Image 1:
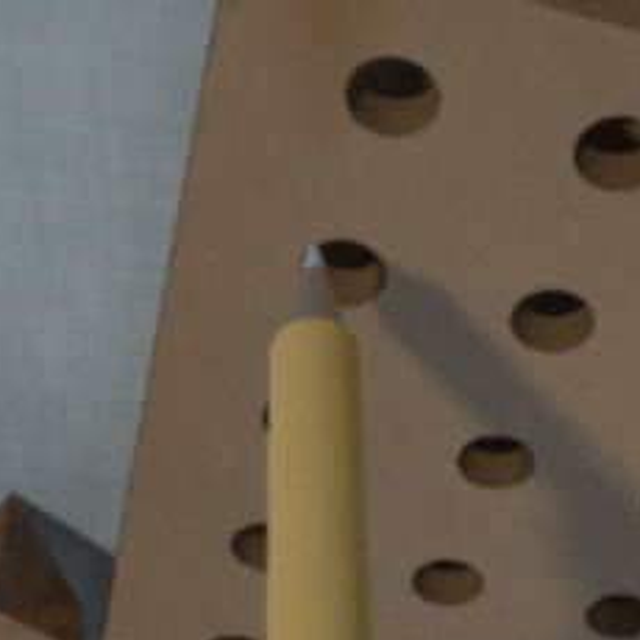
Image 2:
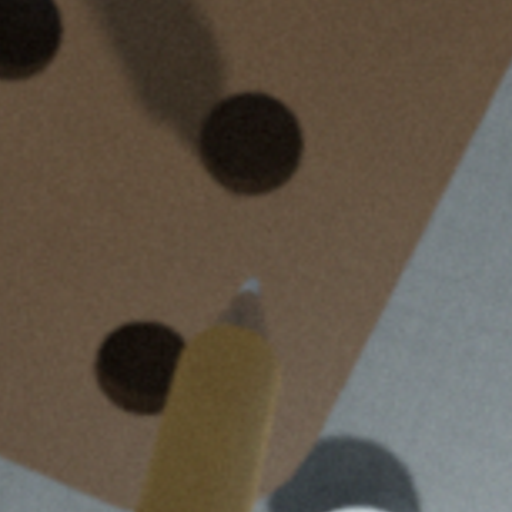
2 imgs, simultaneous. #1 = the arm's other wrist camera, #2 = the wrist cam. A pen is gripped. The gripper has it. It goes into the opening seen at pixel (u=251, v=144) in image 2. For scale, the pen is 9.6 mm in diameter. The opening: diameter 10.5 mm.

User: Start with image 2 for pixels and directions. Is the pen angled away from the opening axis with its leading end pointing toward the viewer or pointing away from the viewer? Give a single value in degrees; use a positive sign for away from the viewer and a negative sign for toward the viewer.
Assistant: -7.4
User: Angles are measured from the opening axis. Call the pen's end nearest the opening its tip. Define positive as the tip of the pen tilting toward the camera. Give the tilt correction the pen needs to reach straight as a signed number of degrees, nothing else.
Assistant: -7.4
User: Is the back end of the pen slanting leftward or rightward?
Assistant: It slants leftward.
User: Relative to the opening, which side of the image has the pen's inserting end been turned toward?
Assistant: Right
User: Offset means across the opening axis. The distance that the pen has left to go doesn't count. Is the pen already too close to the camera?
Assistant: No
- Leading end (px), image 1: (313, 249)
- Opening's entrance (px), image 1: (343, 273)
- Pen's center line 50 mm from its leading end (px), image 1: (318, 542)
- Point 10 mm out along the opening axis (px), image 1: (338, 333)
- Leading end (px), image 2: (253, 281)
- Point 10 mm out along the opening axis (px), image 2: (251, 169)
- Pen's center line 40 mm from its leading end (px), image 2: (203, 475)
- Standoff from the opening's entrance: 9 mm
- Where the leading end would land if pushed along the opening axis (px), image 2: (252, 256)
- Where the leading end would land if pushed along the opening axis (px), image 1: (318, 197)
